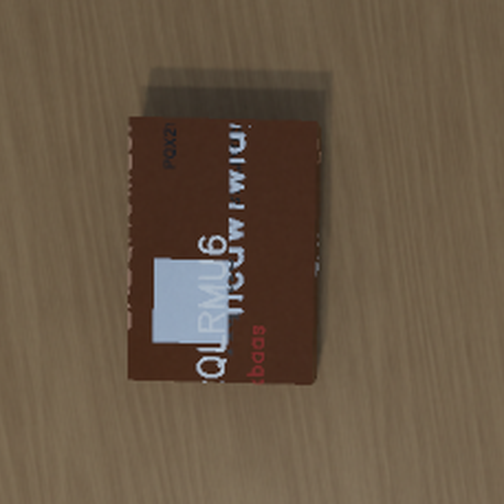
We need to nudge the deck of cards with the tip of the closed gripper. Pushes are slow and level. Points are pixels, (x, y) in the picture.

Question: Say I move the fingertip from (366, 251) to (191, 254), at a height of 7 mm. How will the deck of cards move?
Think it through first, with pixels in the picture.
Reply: In the picture, it goes mostly left.
The center of mass is at (225, 252).
The push's line passes through the center of mass.
Pushing left, through the center of mass, slides it with almost no turn.
Answer: It slides along with almost no turn.
